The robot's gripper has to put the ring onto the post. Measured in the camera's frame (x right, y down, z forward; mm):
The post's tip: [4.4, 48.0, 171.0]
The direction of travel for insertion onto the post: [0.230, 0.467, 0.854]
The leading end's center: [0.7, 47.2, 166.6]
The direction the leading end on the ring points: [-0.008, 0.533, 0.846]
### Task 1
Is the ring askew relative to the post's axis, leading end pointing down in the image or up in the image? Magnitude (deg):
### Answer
3.5° down

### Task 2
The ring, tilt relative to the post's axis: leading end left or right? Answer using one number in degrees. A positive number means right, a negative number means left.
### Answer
-13.8

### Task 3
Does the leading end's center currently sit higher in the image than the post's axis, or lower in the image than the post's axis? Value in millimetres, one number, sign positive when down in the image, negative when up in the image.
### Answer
1

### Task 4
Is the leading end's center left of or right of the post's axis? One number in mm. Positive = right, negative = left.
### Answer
-3
